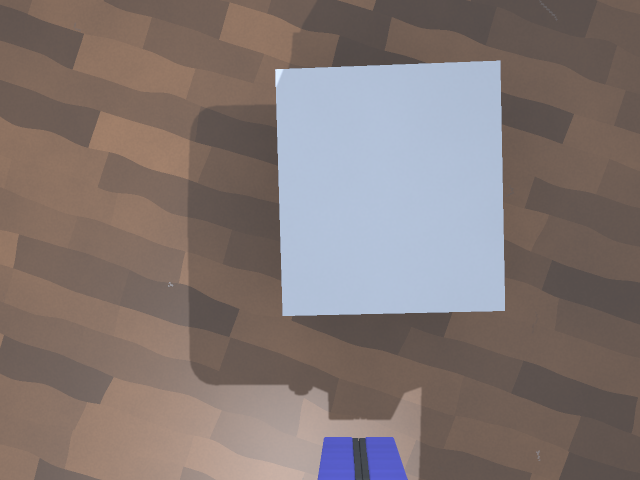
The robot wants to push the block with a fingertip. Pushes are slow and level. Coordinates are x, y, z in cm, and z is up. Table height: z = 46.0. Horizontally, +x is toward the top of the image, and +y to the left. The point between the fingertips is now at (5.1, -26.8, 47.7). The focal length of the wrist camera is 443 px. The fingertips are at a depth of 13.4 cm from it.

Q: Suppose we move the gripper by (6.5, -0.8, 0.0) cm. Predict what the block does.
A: It slides along with almost no turn.

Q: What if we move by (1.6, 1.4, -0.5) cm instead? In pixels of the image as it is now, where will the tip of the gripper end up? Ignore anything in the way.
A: (312, 395)
